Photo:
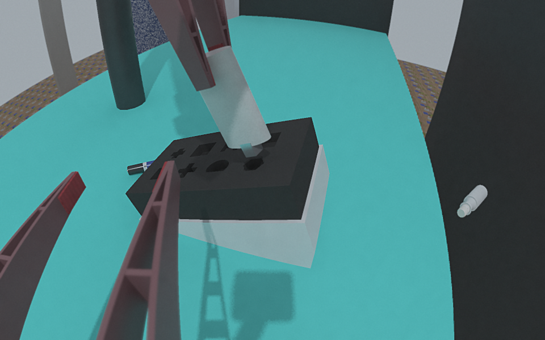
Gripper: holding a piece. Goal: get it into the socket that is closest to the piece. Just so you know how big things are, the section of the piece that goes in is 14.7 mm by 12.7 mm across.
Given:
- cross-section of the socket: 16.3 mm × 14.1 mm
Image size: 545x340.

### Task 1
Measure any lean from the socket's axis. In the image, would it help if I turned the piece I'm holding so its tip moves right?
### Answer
No

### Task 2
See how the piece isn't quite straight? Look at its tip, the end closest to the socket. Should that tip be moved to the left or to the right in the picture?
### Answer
Left

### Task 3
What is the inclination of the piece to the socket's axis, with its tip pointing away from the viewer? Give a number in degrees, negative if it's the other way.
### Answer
6

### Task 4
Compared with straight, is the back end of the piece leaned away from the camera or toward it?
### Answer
Toward the camera

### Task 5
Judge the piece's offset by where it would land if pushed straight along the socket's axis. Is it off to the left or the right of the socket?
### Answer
right

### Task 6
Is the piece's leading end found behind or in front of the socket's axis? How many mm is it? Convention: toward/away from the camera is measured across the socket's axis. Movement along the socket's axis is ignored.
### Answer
in front, 3.4 mm

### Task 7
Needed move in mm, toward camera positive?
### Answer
-3.4 mm

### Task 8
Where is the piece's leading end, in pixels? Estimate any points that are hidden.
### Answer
[253, 150]

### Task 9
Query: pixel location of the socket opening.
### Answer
[252, 163]

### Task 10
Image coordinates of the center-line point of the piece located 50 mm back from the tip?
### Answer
[221, 85]

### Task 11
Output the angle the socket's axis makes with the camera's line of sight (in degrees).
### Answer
60°

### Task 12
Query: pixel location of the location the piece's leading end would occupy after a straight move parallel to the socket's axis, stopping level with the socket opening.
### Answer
[258, 163]

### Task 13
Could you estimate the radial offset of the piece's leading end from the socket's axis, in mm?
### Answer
4.9 mm
